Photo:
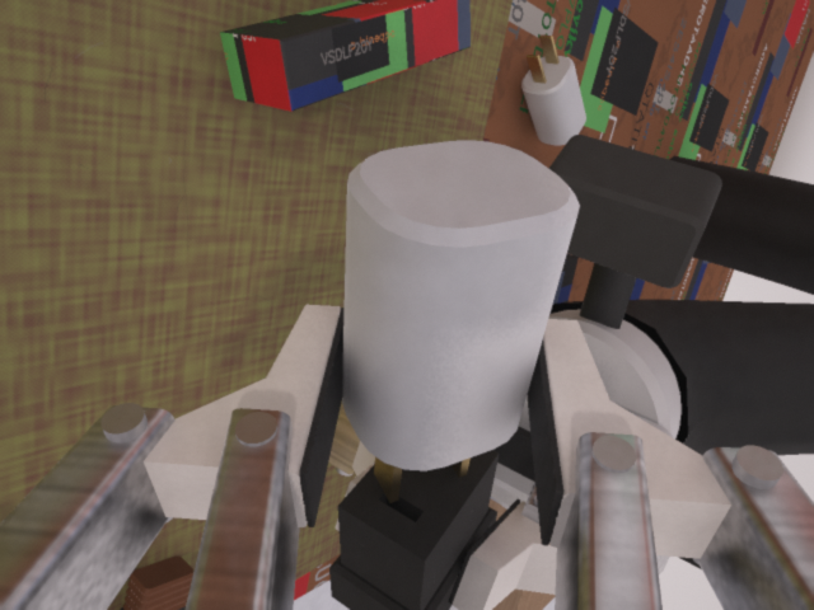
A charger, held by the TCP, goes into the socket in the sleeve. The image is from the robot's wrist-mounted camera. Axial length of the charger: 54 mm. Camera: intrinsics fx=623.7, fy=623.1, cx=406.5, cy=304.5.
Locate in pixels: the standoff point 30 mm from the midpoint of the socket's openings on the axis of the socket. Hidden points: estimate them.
(433, 344)
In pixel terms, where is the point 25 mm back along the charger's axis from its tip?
(436, 366)
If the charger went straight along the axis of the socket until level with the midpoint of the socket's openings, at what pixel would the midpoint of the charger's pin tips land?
(420, 477)
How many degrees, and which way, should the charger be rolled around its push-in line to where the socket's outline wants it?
30.3° counterclockwise.
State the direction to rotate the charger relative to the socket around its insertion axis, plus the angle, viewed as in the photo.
counterclockwise, 30.3°
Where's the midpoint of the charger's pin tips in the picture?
(420, 475)
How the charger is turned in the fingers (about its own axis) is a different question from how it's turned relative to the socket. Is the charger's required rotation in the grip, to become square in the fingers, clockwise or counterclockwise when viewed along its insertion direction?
Clockwise
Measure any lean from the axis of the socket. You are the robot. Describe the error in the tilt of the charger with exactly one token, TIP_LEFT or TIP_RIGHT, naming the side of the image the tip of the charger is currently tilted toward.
TIP_LEFT
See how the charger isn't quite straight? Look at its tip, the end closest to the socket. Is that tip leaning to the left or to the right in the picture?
Left
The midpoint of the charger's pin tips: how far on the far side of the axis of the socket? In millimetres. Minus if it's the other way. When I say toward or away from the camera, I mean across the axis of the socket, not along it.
0.2
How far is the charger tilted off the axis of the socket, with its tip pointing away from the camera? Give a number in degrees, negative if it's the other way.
-0.8
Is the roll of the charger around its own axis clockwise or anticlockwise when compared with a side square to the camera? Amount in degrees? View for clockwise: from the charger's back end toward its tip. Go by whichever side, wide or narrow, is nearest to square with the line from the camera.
34.2 deg anticlockwise
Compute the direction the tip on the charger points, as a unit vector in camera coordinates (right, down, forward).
[-0.08, 0.79, 0.61]
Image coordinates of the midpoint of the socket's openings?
(422, 478)
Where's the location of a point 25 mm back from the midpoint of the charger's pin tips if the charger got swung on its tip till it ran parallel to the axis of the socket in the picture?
(428, 367)
